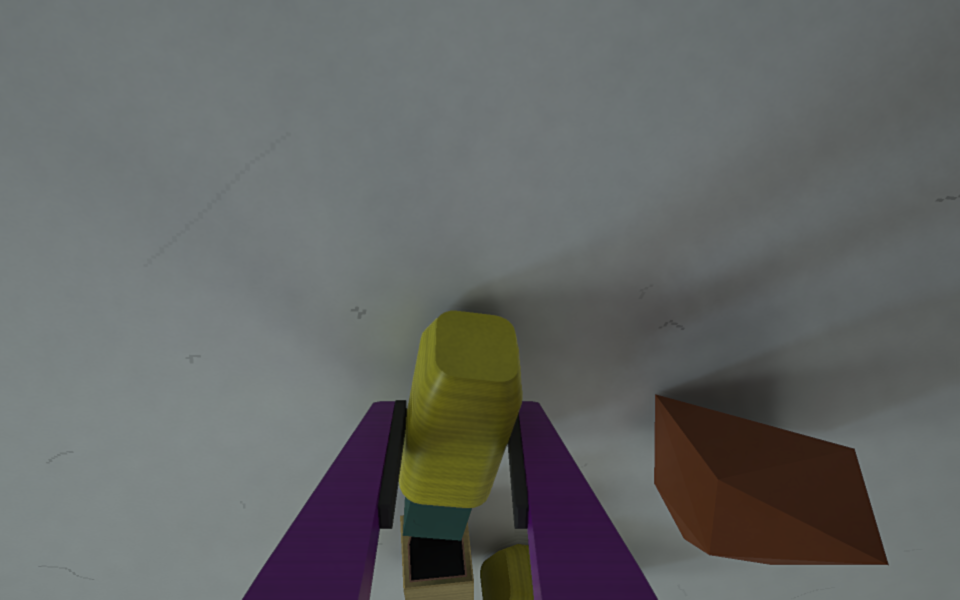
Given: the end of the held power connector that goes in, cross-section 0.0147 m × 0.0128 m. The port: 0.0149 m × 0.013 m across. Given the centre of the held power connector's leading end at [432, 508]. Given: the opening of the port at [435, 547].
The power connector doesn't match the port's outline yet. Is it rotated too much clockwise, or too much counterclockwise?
It's rotated too much clockwise.

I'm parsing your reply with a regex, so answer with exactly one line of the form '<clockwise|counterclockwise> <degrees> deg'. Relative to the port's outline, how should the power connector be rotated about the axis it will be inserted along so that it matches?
counterclockwise 6 deg

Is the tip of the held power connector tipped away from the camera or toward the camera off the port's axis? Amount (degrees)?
5° toward

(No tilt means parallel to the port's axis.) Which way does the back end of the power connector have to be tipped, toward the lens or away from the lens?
Toward the lens
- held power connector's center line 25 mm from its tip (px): [450, 442]

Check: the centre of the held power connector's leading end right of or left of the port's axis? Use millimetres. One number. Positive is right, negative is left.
0.0

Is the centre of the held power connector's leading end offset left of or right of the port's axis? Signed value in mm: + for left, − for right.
0.0
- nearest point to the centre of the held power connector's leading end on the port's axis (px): [432, 508]

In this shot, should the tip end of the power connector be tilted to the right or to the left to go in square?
It should be tilted to the right.

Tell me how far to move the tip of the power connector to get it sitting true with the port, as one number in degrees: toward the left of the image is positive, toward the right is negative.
-11°
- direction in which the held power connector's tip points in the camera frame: [-0.17, 0.72, 0.67]
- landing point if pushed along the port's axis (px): [436, 547]
